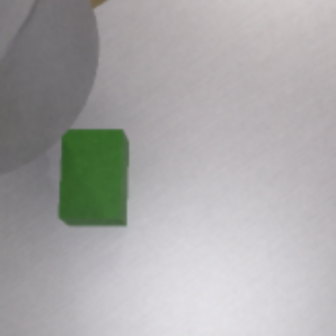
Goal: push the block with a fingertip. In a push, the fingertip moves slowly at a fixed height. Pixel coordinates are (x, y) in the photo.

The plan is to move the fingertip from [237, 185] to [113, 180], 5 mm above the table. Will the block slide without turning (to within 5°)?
Yes
